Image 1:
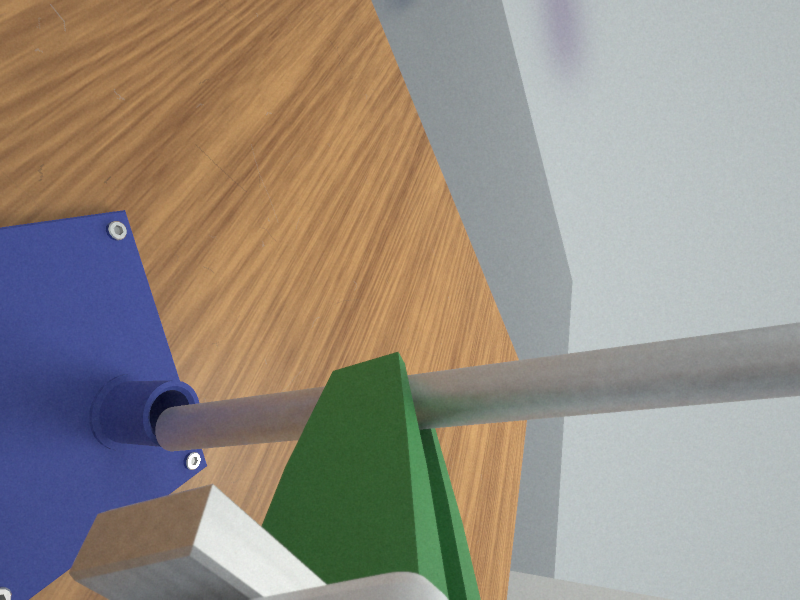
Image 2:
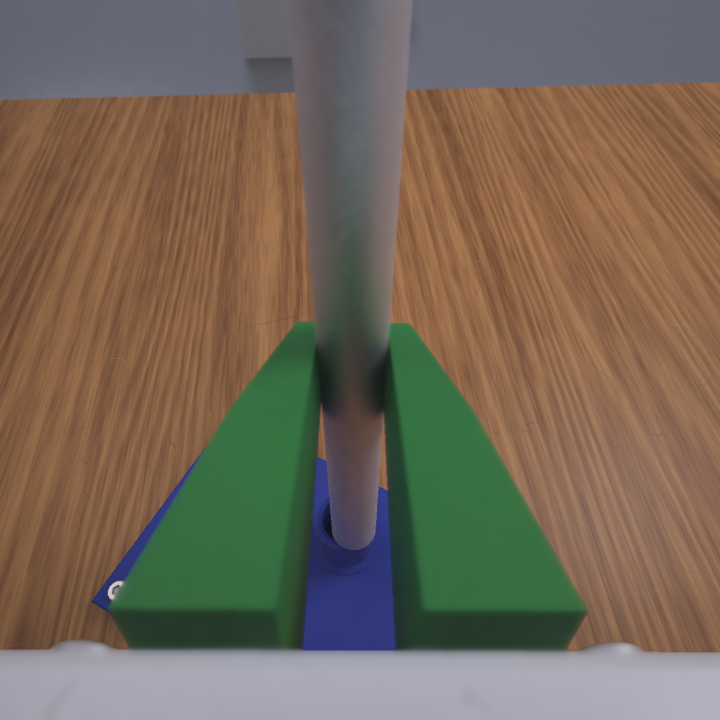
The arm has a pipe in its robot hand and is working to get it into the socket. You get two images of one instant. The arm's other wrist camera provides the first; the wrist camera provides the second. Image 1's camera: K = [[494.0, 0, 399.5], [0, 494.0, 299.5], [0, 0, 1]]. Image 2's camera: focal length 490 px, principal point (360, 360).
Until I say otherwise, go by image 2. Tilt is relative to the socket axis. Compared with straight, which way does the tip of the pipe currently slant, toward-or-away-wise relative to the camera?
Toward the camera
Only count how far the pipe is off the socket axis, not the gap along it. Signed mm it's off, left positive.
-2 mm
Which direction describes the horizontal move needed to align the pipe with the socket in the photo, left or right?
Left
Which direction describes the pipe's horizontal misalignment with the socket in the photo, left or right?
Right
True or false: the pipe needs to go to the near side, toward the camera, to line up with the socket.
False
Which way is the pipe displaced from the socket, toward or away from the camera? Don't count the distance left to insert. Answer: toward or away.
toward
